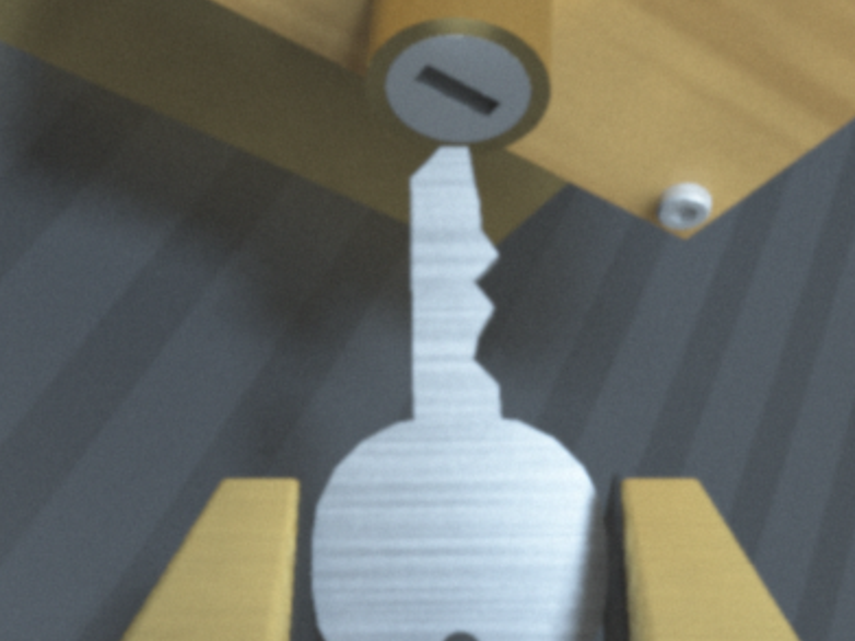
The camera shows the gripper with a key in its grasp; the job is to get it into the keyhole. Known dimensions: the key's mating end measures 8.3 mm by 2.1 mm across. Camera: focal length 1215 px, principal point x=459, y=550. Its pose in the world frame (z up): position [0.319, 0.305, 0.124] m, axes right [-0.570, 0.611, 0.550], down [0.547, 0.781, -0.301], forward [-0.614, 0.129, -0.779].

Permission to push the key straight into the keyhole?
No. Swing the key's back end 4° left and 20° towards the camera, pivoting on its leading end. Turn it 34° clockwise, as seen from its back end. Then guide it straight in.
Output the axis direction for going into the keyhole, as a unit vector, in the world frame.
[-0.77, -0.64, 0.00]
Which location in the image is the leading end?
x=454, y=151
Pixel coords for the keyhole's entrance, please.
x=458, y=91
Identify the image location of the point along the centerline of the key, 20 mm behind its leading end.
x=457, y=355
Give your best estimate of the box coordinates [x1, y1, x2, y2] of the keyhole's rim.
[413, 63, 502, 118]
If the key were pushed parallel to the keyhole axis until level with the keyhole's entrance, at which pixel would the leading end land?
x=458, y=91
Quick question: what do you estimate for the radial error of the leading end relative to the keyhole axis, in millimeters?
0
